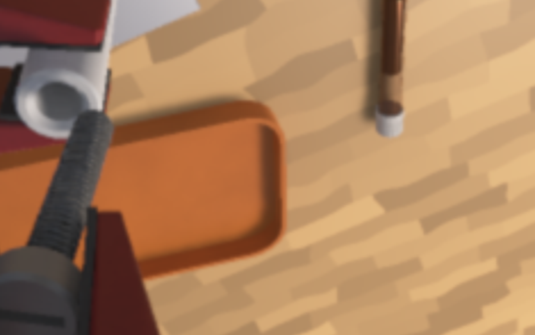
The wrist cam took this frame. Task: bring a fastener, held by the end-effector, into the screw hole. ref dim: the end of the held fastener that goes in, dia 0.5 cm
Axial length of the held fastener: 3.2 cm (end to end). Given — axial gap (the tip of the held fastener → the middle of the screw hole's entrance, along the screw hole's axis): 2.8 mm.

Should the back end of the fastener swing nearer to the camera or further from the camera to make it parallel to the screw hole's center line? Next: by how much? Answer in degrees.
Further, 6°
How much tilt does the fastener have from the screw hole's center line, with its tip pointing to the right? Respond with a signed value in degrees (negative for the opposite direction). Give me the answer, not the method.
+6
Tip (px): (94, 125)
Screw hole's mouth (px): (58, 106)
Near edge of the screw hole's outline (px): (61, 87)
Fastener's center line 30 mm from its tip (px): (32, 302)
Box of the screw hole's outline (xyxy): [33, 86, 82, 125]
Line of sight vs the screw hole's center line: 39°
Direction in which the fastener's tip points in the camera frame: [0.14, -0.47, 0.87]
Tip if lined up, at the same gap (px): (55, 120)
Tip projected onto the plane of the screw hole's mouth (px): (96, 111)
